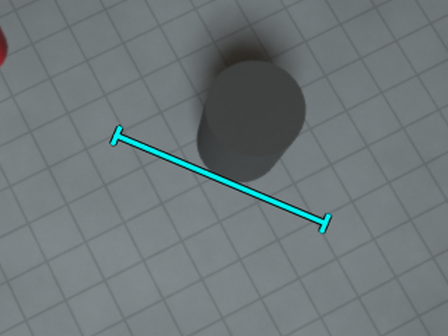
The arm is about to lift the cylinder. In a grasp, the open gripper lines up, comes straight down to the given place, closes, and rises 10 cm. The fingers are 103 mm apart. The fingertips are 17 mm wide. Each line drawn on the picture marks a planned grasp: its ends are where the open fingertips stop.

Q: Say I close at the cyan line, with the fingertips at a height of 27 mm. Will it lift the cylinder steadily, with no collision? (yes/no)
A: no
